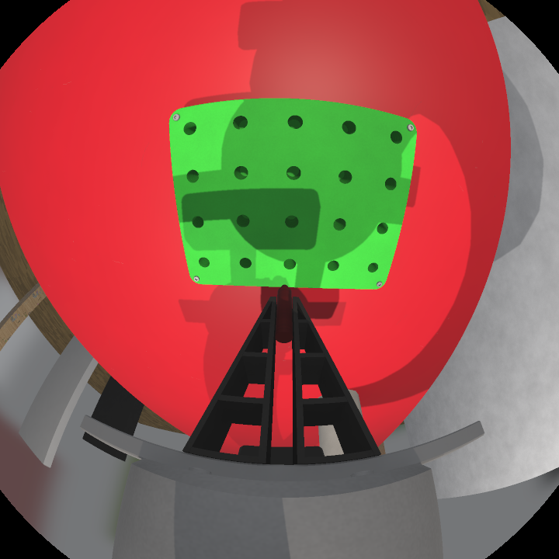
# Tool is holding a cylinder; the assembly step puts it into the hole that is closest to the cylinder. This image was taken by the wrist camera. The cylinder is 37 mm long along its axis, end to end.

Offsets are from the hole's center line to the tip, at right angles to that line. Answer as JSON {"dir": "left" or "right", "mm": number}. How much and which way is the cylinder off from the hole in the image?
{"dir": "left", "mm": 3.3}
